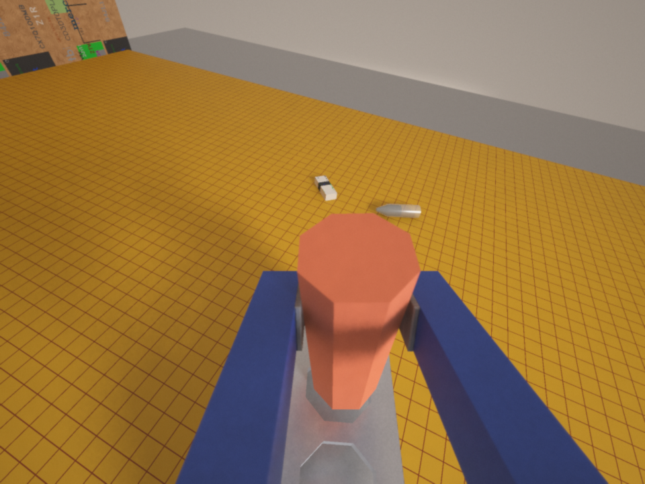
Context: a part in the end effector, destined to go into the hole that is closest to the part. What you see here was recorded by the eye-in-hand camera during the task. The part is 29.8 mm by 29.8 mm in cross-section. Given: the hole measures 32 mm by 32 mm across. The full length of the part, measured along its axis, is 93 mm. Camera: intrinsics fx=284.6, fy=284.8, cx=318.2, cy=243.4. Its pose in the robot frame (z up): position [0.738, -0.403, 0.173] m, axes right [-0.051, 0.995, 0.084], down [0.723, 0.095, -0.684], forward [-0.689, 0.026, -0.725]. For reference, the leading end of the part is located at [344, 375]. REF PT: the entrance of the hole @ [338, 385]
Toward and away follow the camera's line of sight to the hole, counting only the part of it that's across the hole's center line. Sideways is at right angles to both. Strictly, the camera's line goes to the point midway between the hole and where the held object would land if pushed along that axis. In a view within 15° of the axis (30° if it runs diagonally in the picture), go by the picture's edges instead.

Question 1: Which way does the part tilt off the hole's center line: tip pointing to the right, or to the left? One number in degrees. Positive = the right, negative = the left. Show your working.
Tip at [344, 375]
50 mm back along its center line: [348, 329]
If it were straight, that would be at [364, 328]
The difference has a component of 13.8 px to the left
At about 2.79 px/mm, that's 13.8 / 2.79 = 4.9 mm
Its tail end leans asin(4.9 / 50) = 6° that way, so its tip points to the right
Answer: 6

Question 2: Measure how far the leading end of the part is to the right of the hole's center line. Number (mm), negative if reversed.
0.6

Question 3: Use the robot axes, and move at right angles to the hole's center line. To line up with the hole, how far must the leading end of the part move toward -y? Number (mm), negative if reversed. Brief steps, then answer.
Move to the right ≈ -0.6 mm, along [0.40, 0.92, 0.00]
Move further from the camera ≈ -4.0 mm, along [-0.92, 0.40, 0.00]
y: -0.6 × 0.92 + -4.0 × 0.4 = -2.2 mm
Answer: 2.2

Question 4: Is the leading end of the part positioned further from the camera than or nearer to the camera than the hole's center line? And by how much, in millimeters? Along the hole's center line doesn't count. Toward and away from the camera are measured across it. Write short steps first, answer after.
Tip at [344, 375], hole at [338, 385]
Gap along the axis ≈ 4.1 mm
Pushed straight in, it lands at [342, 378]
Its miss has a component of 8.1 px further from the camera
Scale that way ≈ 2.02 px/mm
Offset = 8.1 / 2.02 = 4.0 mm
Answer: Further, 4.0 mm

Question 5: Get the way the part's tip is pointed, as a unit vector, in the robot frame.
[-0.02, 0.11, -0.99]

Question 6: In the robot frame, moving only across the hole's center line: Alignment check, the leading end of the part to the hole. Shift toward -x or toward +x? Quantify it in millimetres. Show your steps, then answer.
Move to the right ≈ -0.6 mm, along [0.40, 0.92, 0.00]
Move further from the camera ≈ -4.0 mm, along [-0.92, 0.40, 0.00]
x: -0.6 × 0.4 + -4.0 × -0.92 = 3.4 mm
Answer: +x, 3.4 mm

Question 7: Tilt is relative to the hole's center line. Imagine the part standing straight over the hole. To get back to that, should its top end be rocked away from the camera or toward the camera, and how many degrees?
Away from the camera, 3 degrees.

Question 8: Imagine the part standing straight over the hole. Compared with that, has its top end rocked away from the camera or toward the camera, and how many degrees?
Toward the camera, 3 degrees.

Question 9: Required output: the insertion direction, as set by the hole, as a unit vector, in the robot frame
[0.00, 0.00, -1.00]
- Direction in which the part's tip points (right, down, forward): [0.03, 0.68, 0.73]
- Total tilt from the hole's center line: 7°
